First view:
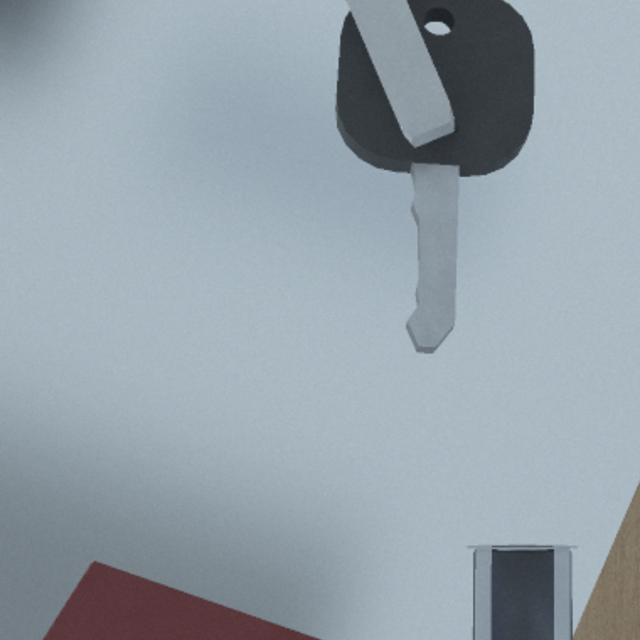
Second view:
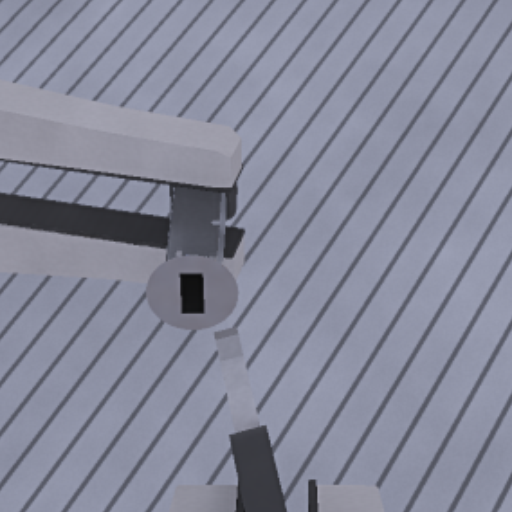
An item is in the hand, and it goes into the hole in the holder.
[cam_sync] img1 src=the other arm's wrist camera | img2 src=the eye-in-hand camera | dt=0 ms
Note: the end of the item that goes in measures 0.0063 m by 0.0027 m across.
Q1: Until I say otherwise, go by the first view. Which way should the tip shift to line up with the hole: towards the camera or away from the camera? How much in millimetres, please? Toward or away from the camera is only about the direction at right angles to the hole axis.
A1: towards, 6 mm
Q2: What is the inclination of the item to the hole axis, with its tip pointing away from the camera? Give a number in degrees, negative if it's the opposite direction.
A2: -11
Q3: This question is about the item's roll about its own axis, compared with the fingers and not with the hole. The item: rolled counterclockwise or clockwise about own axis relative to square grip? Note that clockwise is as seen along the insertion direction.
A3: counterclockwise
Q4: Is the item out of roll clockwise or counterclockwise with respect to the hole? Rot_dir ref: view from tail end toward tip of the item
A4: counterclockwise
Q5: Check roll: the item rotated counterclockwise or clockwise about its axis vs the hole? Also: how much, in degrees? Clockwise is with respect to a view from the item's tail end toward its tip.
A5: counterclockwise, 9 degrees
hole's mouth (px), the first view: (522,547)
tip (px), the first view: (426,350)
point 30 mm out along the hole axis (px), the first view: (522,271)
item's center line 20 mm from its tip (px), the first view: (431,190)
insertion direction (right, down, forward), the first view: [0.00, 0.97, -0.25]
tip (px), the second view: (226,335)
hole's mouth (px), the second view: (192,293)
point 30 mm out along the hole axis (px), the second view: (176,463)
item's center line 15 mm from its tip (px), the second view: (247,428)
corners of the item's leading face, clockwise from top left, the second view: (213,332), (236,326), (239,338), (216,344)
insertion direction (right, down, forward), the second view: [-0.01, -0.40, 0.92]
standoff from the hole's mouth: 22 mm
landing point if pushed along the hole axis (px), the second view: (233,222)
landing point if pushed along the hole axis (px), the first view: (422,544)
